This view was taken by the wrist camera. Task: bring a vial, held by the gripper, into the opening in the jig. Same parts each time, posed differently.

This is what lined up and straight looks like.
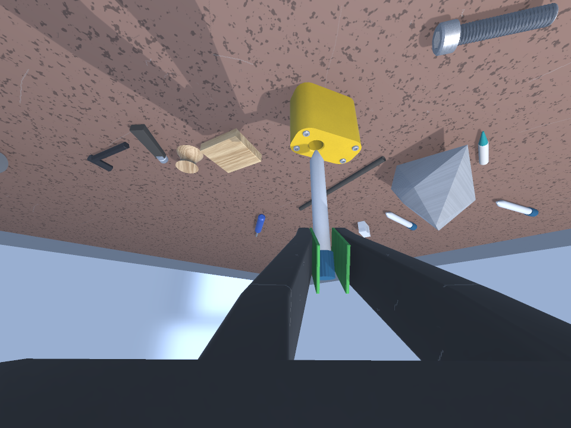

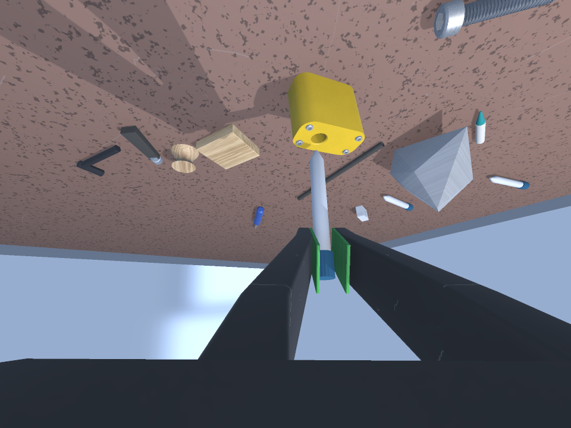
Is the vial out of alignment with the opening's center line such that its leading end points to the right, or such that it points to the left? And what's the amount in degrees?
3.9 degrees right

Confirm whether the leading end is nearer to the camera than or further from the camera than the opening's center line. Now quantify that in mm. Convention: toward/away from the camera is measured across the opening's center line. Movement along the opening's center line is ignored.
3.6 mm further

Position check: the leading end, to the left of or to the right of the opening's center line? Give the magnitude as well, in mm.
3.0 mm left
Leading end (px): [316, 151]
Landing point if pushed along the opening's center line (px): [314, 143]

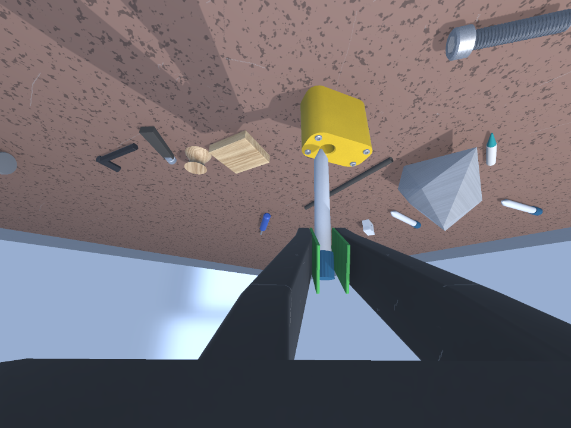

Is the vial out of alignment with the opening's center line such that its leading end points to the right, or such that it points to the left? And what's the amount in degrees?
2.2 degrees right

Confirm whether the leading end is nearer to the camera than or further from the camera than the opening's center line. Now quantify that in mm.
4.2 mm nearer

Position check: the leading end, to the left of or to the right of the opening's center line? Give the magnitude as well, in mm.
4.1 mm left
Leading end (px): [320, 149]
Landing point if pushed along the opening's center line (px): [320, 146]

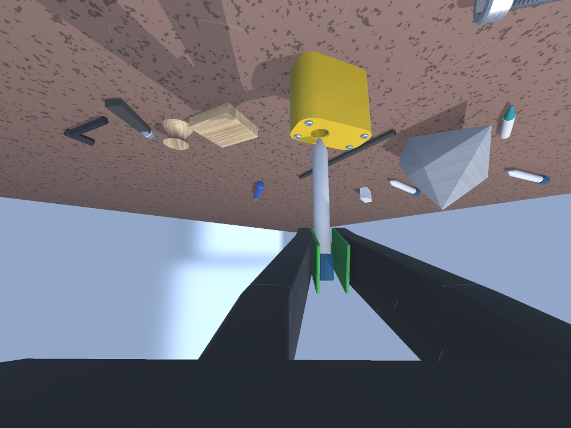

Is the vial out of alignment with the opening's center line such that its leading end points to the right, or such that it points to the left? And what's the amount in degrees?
0.4 degrees right

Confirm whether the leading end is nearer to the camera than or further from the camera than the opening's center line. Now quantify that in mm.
5.2 mm further
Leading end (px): [319, 139]
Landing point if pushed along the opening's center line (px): [319, 138]

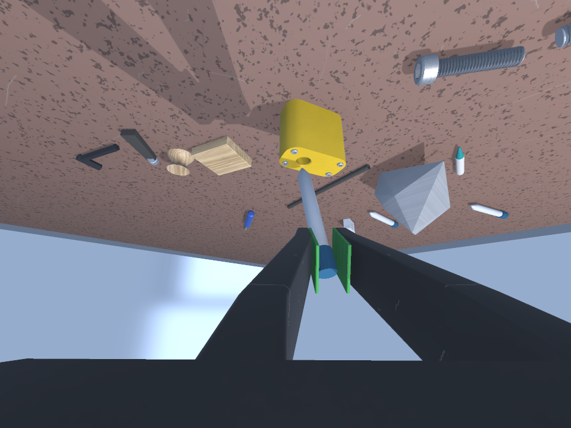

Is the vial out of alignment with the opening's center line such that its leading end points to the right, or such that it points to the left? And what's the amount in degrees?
7.9 degrees left

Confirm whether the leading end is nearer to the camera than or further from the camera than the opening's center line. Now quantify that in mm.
4.9 mm further

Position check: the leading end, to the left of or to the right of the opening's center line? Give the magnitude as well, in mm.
1.0 mm left
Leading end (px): [302, 169]
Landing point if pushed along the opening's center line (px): [301, 165]

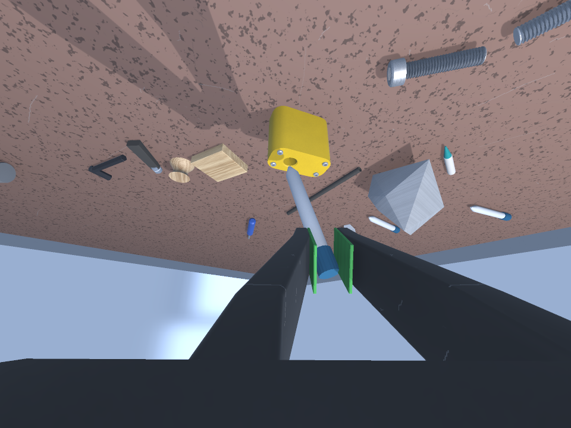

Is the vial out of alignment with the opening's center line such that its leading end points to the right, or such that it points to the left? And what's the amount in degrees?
14.0 degrees left

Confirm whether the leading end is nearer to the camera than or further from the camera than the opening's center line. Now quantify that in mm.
8.4 mm nearer

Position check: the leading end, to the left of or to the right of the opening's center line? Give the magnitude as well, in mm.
0.5 mm left
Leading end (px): [289, 167]
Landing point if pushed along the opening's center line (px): [289, 155]

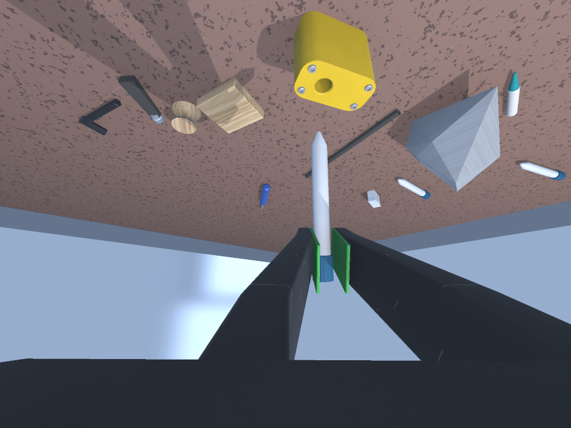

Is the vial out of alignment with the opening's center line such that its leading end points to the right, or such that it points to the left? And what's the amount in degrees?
2.0 degrees right

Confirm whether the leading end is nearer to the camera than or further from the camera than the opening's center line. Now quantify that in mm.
5.1 mm further

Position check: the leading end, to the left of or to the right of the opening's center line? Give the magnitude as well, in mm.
4.6 mm left
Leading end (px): [318, 132]
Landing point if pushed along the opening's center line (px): [316, 94]

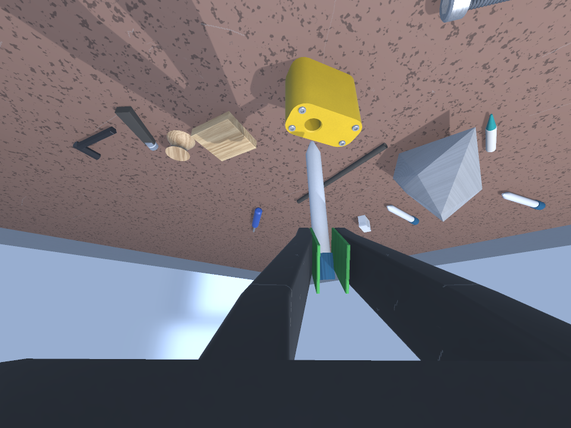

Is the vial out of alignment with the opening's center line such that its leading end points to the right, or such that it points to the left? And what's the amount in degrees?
1.7 degrees left

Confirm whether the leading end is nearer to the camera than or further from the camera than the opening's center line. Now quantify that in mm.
4.6 mm further

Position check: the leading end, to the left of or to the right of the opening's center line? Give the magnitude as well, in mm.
1.1 mm left
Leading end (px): [311, 142]
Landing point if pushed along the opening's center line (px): [311, 131]
